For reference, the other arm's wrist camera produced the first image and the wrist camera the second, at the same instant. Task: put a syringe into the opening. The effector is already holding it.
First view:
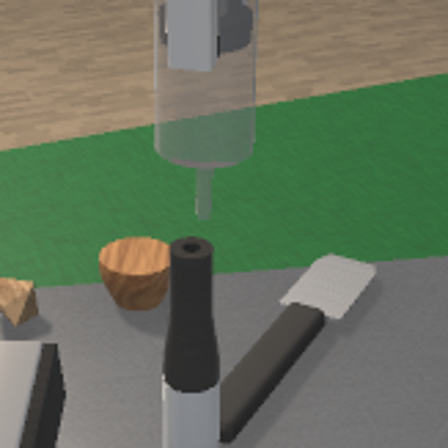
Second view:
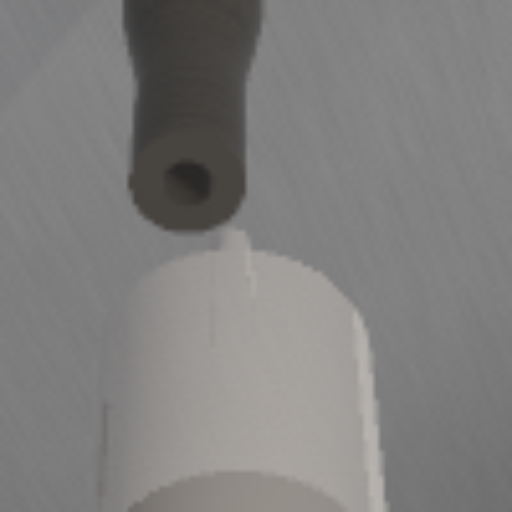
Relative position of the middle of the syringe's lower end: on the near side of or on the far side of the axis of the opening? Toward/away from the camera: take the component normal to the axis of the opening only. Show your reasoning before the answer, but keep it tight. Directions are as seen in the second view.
The second view: tip at (231, 243), opening at (187, 183)
The first view: tip at (203, 217), opening at (191, 247)
Let g be the gap along the axis, d the offset away from the second view's camera, and s the offset to the right in the second view
s ≈ 4.1 mm
In the second view it looks 5.2 mm out along the axis: 0.52 g + 0.85 d - 0.02 s = 5.2
In the first view it looks 7.5 mm out along the axis: 0.87 g - 0.12 d + 0.48 s = 7.5
Solving: g = 6.7 mm, d = 2.1 mm
So: Far side

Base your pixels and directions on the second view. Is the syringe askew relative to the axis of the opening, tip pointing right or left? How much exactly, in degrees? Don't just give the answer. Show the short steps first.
Tip at (231, 243)
30 mm back along its center line: (234, 450)
If it were straight, that would be at (232, 450)
The difference has a component of 2.9 px right
At about 12.5 px/mm, that's 2.9 / 12.5 = 0.2 mm
Its rear end leans asin(0.2 / 30) = 0° that way
So: 0°

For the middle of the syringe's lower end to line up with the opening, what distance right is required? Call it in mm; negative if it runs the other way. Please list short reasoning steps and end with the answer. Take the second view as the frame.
Tip at (231, 243), opening at (187, 183)
Gap along the axis ≈ 6.6 mm
Pushed straight in, it lands at (231, 204)
Its miss has a component of 44.3 px right
Scale that way ≈ 10.76 px/mm
Offset = 44.3 / 10.76 = 4.1 mm
So: -4.1
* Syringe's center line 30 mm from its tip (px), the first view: (204, 101)
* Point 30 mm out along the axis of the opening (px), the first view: (191, 134)
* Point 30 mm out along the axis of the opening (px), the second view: (182, 378)
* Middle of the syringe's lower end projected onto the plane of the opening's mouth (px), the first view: (203, 240)

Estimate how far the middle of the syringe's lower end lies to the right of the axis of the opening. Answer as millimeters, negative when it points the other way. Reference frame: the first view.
+3.0

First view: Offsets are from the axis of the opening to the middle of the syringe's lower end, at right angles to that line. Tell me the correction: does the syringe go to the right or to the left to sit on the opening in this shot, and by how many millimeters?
To the left, 3.0 millimeters
